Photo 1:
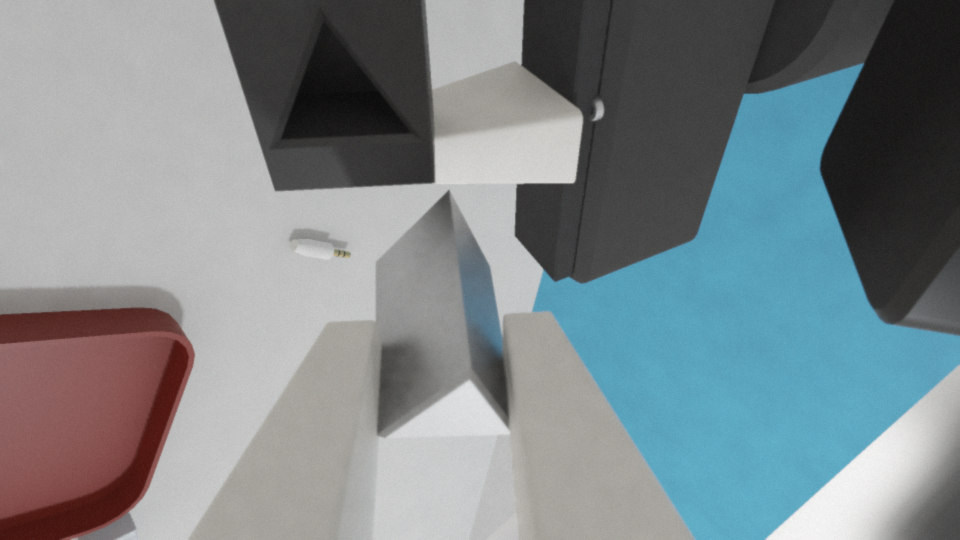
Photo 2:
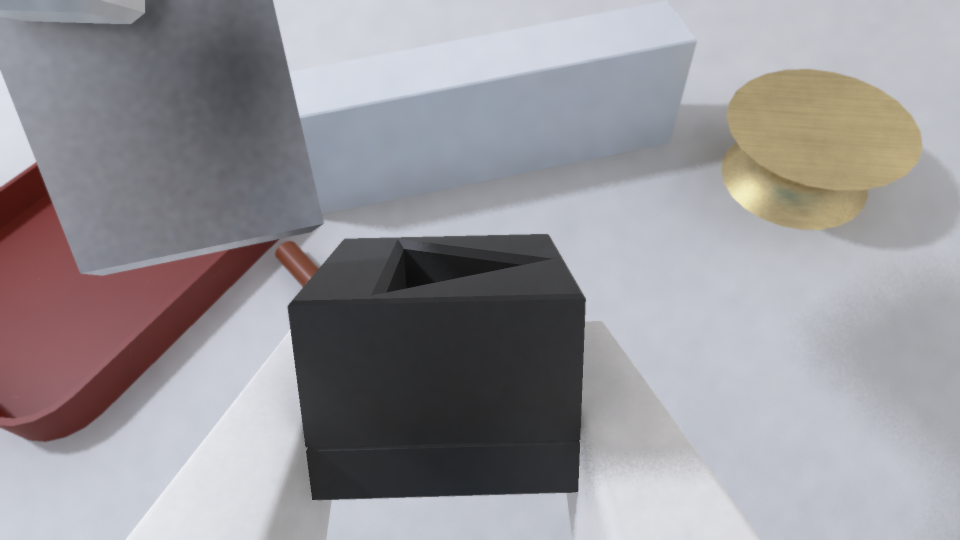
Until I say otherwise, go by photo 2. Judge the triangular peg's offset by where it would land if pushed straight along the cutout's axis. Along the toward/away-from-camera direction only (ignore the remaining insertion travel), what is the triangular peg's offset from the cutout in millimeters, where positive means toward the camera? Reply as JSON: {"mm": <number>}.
{"mm": 8}
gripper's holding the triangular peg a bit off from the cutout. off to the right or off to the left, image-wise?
to the left
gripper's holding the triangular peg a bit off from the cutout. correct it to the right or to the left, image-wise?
to the right
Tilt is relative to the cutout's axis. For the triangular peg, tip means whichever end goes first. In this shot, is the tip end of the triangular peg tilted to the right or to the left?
It's tilted to the right.
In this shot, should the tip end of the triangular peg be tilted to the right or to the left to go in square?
It should be tilted to the left.
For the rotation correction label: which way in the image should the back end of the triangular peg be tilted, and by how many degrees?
Right, 7°
